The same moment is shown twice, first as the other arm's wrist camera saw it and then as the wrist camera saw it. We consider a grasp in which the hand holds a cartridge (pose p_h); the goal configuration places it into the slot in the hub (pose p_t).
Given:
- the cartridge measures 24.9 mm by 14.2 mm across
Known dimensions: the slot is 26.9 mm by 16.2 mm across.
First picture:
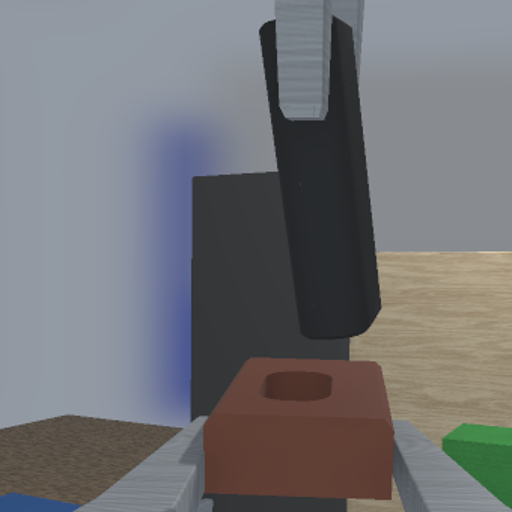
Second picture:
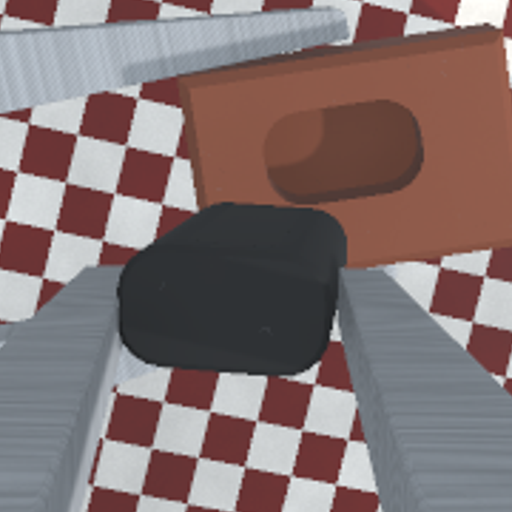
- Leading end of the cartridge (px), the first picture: [342, 322]
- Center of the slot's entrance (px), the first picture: [297, 384]
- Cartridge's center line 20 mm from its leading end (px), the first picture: [331, 226]
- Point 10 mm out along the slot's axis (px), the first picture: [297, 342]
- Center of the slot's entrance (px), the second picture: [343, 152]
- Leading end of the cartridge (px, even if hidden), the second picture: [267, 249]
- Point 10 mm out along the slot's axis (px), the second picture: [348, 163]
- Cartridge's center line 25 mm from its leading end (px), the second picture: [251, 271]
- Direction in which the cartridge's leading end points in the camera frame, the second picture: [0.10, 0.02, 1.00]
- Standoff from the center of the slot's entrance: 17.3 mm
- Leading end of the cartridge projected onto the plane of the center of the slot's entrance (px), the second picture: [265, 224]
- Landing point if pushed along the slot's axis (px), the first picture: [340, 404]
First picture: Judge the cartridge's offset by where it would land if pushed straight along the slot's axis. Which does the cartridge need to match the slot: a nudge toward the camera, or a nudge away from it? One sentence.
It needs a nudge away from the camera.
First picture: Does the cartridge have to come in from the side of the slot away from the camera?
No
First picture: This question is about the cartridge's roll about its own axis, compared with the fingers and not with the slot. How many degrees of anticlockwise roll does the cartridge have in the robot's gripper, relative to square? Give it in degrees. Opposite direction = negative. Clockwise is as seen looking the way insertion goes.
-3
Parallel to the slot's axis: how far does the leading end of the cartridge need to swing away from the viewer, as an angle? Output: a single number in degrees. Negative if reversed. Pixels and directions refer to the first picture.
-5
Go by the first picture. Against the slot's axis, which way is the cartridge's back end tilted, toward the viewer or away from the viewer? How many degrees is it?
Toward, 5°
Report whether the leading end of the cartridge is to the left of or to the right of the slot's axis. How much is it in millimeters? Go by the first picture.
Right, 9.7 mm
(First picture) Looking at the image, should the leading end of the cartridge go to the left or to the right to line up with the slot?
Left
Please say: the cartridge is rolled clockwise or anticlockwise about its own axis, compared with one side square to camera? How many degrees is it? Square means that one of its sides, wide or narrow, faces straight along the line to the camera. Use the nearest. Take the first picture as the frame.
Clockwise, 14°
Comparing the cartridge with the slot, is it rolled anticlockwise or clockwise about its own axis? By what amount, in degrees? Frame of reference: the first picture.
Clockwise, 12°
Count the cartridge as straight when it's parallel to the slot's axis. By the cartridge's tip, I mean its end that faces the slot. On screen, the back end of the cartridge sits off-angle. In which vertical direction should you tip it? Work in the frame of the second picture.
Down
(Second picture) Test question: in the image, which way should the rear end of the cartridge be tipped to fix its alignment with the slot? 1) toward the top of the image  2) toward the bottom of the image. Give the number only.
2
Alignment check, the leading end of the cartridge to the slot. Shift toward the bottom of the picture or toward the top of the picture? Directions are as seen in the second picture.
Up
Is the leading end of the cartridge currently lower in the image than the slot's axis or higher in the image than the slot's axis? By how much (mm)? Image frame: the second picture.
Lower, 12.3 mm
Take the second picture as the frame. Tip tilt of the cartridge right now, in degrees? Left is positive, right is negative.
-6°
